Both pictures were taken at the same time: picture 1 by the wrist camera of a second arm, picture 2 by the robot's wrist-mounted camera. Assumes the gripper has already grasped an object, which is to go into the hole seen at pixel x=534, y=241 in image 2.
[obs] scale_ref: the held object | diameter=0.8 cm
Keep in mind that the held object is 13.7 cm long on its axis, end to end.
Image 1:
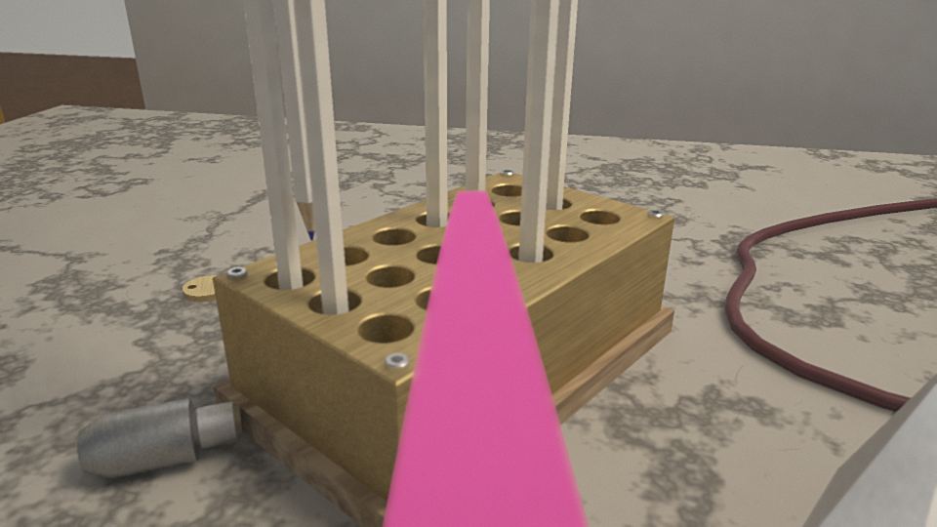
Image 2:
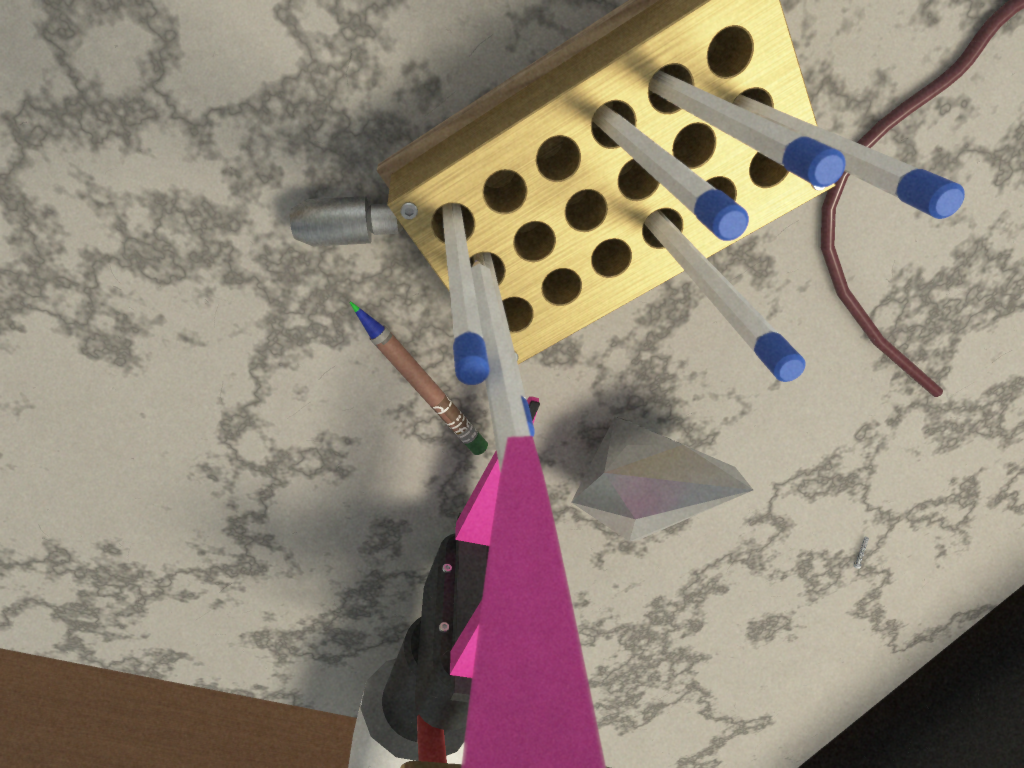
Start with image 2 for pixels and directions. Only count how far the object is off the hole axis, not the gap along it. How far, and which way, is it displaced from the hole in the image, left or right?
22 mm left

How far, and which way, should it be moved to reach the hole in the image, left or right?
22 mm right

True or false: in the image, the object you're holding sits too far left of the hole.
True
